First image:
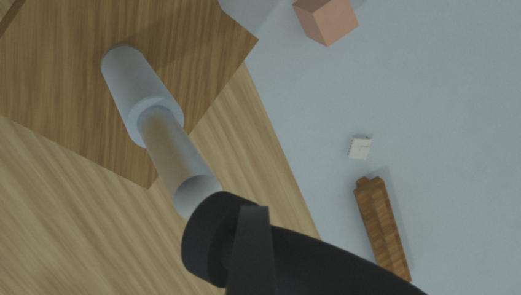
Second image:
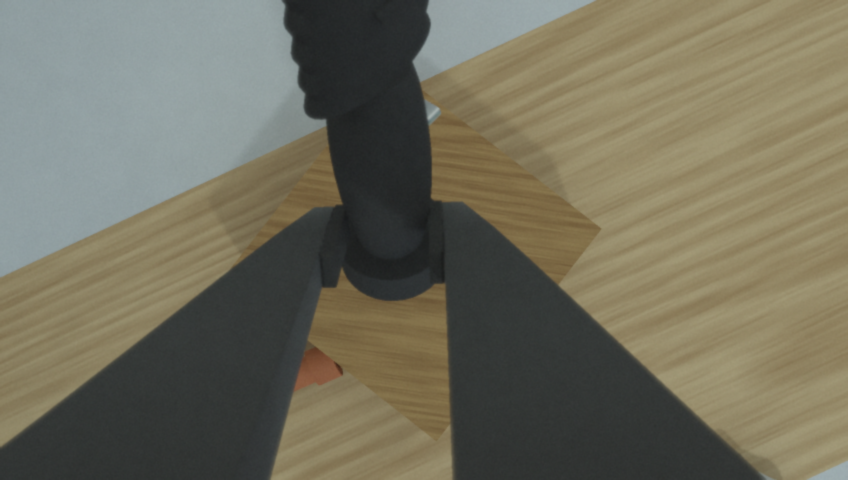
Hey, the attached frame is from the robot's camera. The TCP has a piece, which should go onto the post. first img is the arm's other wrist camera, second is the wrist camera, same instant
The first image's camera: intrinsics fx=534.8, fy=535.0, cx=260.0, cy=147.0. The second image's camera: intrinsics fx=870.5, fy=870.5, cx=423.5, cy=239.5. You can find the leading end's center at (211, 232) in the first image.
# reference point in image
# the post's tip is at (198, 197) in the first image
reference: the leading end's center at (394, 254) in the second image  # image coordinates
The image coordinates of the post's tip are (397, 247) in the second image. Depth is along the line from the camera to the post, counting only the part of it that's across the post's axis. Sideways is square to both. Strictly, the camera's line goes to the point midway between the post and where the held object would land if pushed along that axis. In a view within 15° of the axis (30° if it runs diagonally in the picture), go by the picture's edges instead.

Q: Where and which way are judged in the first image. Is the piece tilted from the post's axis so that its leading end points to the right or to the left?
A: Left
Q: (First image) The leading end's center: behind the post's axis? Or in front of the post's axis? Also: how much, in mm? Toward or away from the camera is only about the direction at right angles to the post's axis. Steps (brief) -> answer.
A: Leading end at (211, 232), post at (198, 197)
Gap along the axis ≈ 16.6 mm
Pushed straight on, it lands at (192, 198)
Its miss has a component of 2.0 px toward the viewer
Scale that way ≈ 3.17 px/mm
Offset = 2.0 / 3.17 = 0.6 mm
So: In front, 0.6 mm
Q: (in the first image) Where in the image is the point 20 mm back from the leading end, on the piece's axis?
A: (280, 264)
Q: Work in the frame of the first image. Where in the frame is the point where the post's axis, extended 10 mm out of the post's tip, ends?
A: (209, 217)
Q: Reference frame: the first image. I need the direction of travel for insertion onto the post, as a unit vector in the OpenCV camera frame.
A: [-0.37, -0.40, 0.84]
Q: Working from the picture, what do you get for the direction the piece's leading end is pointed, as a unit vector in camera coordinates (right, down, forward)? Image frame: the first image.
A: [-0.79, -0.26, 0.55]
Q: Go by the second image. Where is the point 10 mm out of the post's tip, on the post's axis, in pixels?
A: (395, 246)
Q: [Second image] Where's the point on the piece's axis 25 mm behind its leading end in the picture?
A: (384, 177)
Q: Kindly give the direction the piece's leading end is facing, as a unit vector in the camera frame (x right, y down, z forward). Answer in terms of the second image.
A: [0.04, 0.53, 0.85]
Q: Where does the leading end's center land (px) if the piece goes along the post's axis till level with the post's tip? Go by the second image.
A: (398, 254)
